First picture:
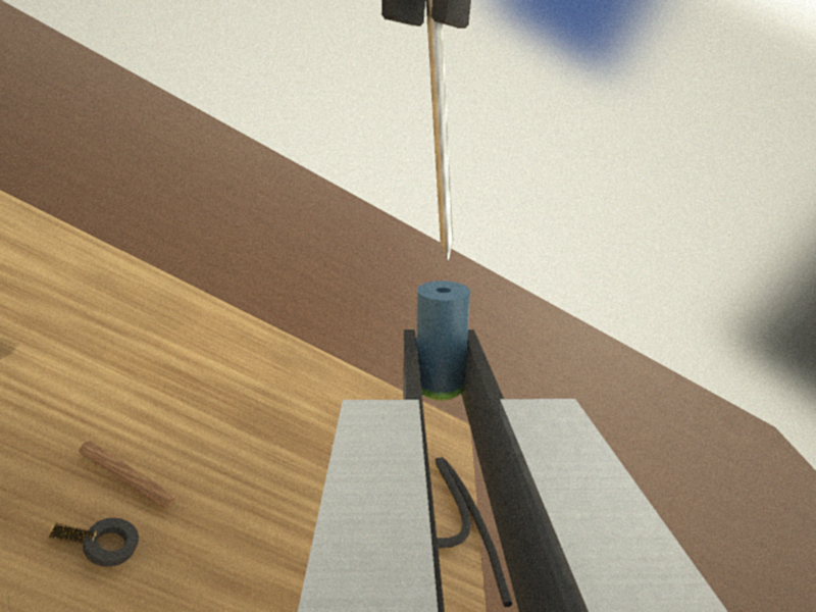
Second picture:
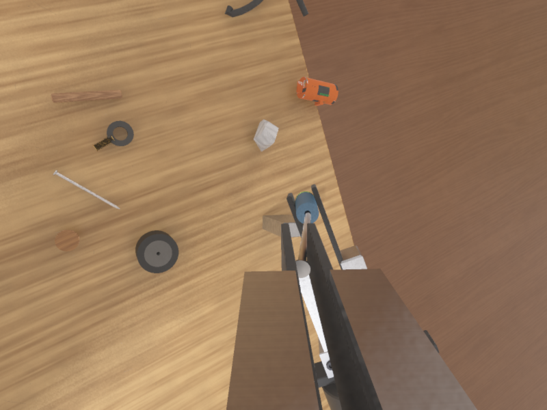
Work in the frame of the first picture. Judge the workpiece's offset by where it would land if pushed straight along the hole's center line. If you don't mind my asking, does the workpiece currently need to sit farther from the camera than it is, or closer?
closer

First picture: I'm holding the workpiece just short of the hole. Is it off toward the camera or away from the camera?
It's off away from the camera.

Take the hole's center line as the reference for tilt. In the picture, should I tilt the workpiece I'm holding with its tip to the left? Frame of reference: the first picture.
Yes

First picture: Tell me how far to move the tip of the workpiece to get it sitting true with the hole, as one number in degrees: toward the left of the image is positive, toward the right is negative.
5.1°

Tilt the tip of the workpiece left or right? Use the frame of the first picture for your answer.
Left

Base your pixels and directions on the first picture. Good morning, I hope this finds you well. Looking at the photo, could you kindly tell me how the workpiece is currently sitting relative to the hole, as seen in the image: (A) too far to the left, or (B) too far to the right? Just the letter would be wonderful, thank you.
B

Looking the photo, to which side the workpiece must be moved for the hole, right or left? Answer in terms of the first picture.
Left
